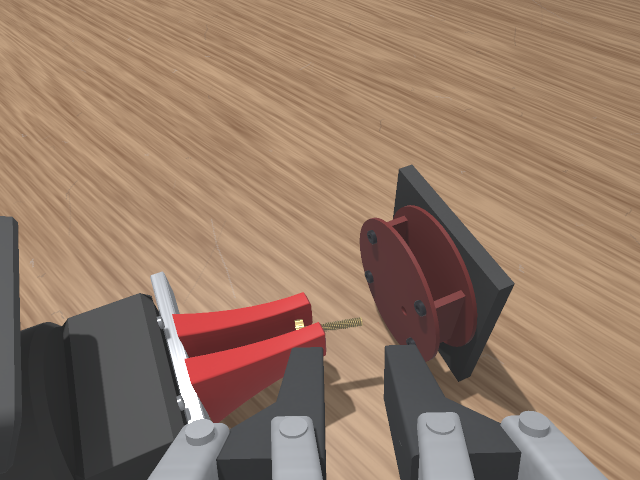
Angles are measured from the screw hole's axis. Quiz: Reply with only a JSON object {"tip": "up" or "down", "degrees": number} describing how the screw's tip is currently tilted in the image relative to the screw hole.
{"tip": "down", "degrees": 13}
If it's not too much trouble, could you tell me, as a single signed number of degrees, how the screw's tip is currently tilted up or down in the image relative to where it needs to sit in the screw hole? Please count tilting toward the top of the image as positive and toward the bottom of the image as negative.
-13°
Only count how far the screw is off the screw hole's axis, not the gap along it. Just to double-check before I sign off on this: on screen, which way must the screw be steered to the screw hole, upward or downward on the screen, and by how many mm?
Downward, 2.5 mm
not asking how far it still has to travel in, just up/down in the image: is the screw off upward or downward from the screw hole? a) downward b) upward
b
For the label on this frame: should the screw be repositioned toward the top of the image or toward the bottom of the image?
Bottom
